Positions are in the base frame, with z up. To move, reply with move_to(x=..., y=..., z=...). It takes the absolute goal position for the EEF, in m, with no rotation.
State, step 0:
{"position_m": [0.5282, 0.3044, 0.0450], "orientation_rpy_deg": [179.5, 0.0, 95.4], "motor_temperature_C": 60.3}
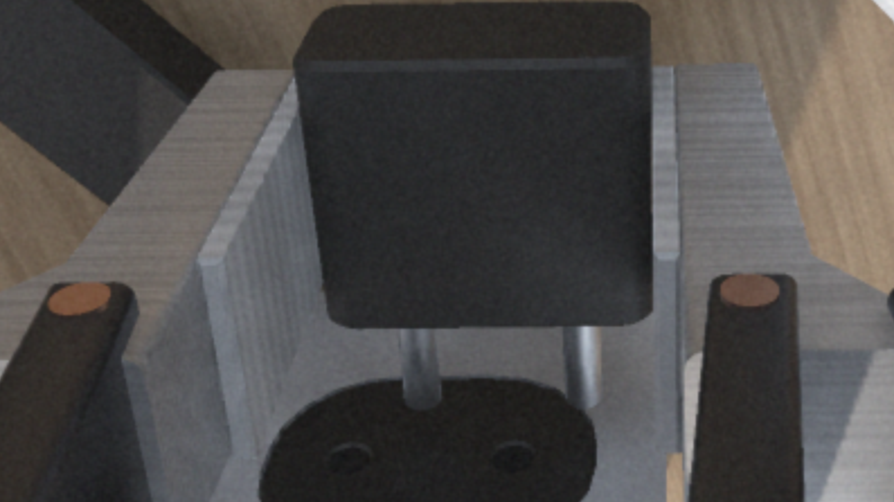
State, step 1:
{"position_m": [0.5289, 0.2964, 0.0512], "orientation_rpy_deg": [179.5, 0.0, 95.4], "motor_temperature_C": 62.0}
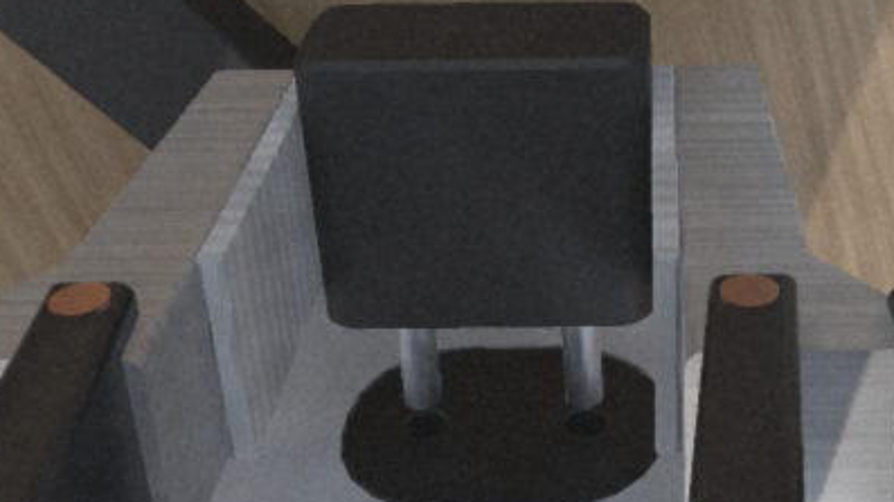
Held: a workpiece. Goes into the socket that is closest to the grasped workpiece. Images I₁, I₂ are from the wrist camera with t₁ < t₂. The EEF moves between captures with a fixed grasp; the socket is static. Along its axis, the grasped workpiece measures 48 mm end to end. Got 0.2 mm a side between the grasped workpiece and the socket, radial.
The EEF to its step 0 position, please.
move_to(x=0.5282, y=0.3044, z=0.0450)

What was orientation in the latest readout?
[179.5, 0.0, 95.4]
